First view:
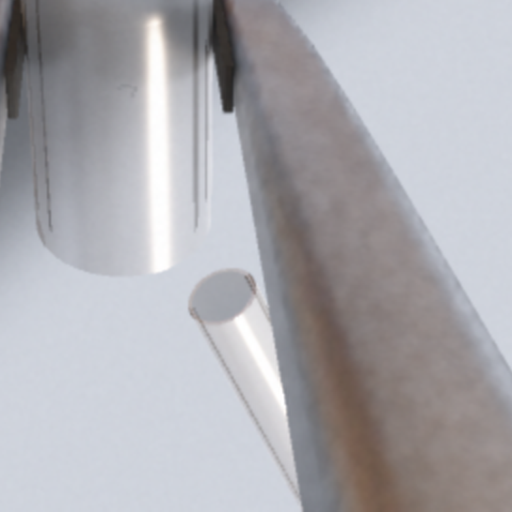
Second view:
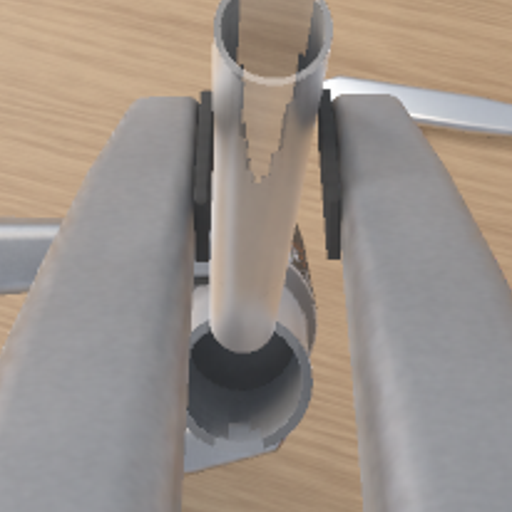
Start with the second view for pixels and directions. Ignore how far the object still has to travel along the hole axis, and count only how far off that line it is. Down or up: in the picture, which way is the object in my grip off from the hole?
up

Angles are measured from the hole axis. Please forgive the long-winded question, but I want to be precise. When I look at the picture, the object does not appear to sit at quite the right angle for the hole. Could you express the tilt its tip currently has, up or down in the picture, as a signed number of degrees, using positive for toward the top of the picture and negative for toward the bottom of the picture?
-22°
